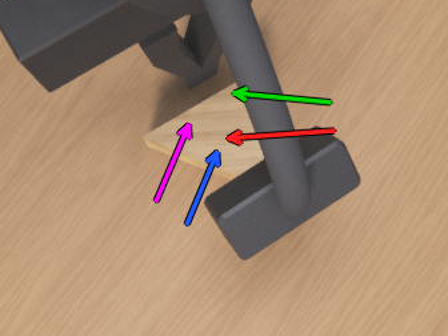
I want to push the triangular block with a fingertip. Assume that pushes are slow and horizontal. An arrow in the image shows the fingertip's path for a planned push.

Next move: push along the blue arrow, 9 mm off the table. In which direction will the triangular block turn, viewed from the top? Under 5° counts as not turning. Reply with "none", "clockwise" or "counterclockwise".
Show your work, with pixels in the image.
The push goes from (187, 223) to (216, 152).
In the image, it goes mostly up.
The center of mass is at (222, 136).
The push's line passes through the center of mass.
Pushing up, through the center of mass, slides it with almost no turn.
Answer: none
